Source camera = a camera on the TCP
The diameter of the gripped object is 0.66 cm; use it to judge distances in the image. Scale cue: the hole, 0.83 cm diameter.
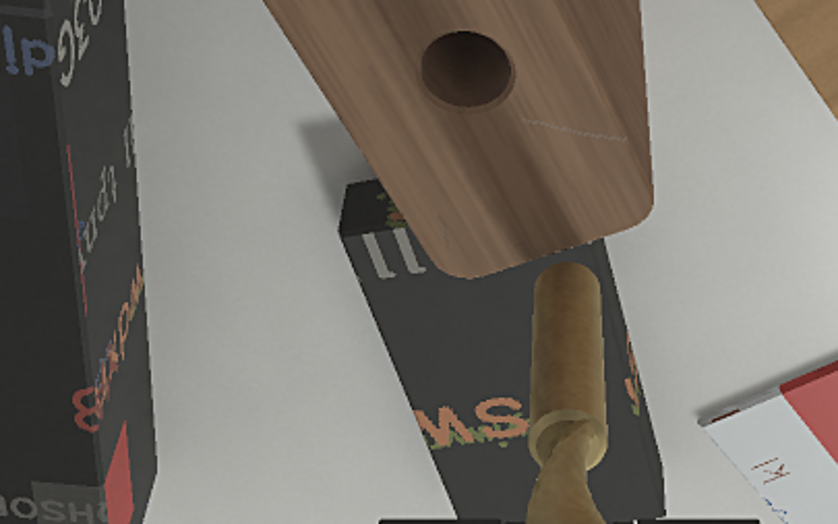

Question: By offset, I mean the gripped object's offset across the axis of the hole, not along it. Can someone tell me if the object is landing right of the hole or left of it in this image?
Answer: It's landing right of it.

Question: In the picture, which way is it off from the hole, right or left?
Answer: right

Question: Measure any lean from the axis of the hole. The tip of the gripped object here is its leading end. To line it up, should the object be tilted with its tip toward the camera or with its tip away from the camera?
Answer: Tilt it 13.8° with its tip toward the camera.

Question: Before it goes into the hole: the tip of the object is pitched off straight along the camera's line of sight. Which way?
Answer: Away from the lens

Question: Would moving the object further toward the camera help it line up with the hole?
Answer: Yes

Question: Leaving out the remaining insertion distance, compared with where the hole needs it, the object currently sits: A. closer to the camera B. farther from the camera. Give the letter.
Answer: B

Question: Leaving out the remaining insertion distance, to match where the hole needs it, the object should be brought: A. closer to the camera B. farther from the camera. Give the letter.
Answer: A
